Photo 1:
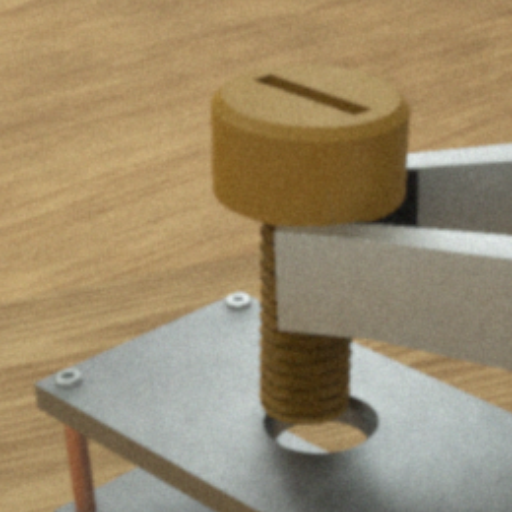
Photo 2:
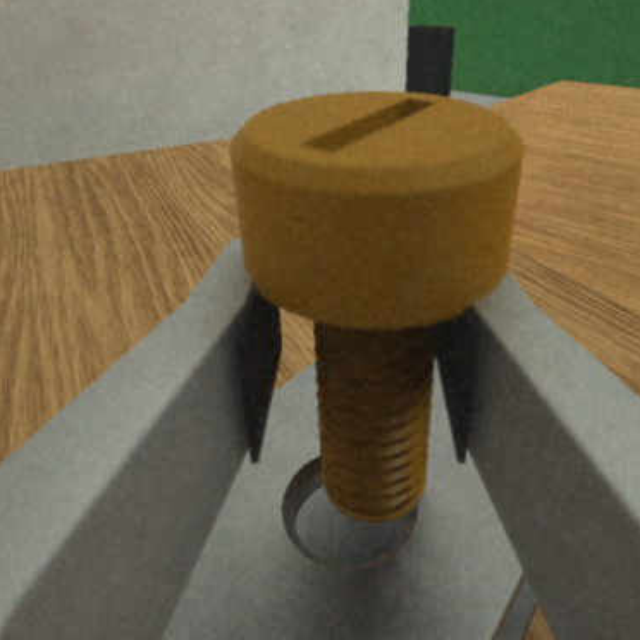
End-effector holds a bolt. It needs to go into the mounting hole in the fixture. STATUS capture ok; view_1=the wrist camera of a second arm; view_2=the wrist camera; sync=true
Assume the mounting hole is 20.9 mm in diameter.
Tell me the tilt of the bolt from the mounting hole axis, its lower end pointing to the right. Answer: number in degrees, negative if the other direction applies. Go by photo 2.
1
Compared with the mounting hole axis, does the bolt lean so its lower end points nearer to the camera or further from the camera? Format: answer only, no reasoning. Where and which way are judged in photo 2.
further
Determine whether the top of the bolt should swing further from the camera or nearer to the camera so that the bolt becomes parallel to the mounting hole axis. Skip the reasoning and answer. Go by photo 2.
further
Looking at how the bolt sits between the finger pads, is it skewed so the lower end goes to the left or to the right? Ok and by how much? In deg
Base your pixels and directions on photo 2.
1 degree right
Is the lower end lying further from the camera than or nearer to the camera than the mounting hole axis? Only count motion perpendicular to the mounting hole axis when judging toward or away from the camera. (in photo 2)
further
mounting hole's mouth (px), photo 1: (321, 421)
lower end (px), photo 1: (304, 402)
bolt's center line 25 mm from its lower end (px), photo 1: (306, 300)
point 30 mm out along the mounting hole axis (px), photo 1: (318, 295)
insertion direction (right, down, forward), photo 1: [-0.01, 0.84, 0.54]
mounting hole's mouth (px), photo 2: (349, 502)
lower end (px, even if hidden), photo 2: (373, 477)
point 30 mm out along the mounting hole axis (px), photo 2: (348, 373)
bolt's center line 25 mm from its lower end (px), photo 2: (374, 377)
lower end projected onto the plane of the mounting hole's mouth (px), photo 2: (373, 483)
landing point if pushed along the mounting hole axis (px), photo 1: (304, 409)
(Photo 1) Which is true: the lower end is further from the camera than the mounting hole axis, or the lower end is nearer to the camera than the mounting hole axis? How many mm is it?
5 mm further
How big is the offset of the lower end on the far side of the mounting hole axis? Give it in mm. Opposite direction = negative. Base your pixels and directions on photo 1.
5
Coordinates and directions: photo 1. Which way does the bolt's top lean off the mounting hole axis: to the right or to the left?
right
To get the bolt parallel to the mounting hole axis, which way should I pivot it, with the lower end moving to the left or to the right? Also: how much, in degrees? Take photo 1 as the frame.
2 degrees right
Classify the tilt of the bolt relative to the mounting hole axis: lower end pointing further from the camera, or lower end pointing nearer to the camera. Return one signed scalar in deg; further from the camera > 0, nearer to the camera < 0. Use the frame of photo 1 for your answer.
1
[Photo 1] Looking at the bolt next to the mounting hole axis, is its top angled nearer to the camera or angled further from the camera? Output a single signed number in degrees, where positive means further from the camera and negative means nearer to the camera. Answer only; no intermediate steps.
-1
